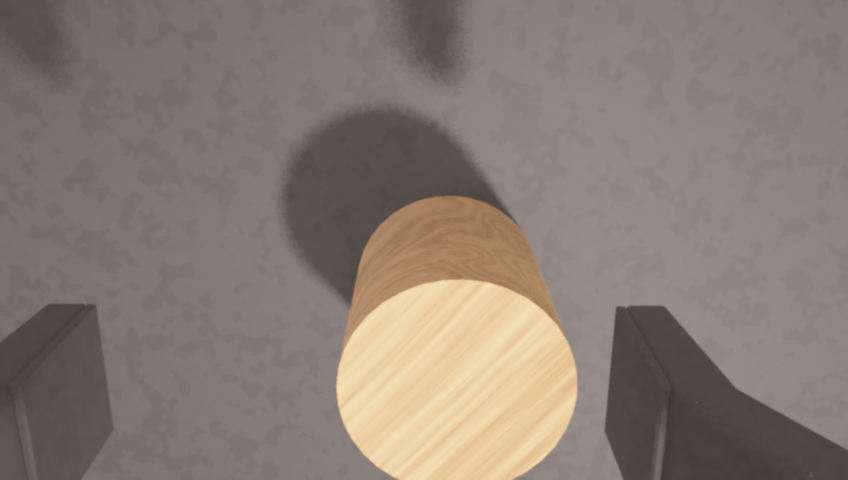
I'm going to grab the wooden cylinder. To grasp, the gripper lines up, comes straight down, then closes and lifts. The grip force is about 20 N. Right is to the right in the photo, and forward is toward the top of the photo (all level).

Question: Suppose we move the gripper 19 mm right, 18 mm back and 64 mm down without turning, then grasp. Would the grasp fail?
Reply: No
